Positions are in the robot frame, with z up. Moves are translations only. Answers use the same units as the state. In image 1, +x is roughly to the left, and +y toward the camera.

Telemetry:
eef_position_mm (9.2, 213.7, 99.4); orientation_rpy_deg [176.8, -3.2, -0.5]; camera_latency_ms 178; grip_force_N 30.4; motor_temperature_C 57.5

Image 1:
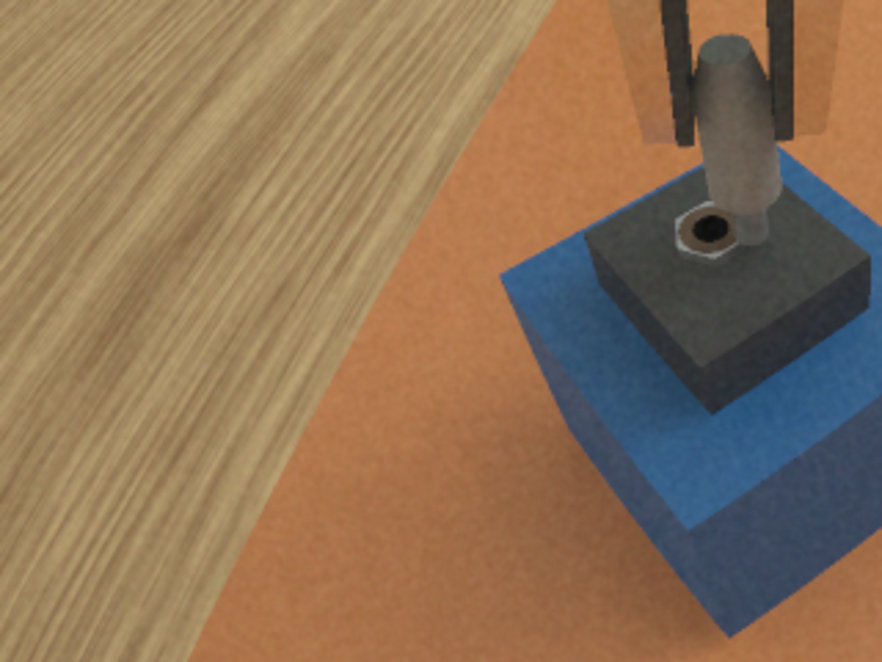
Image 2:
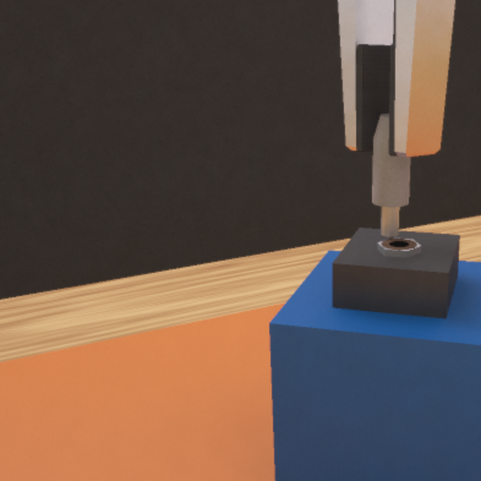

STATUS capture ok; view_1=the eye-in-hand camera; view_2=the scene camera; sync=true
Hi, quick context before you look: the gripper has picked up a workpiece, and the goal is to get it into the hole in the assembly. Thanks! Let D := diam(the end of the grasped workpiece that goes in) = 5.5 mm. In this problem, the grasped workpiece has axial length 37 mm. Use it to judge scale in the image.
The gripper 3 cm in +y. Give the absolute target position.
(9.2, 243.7, 99.4)
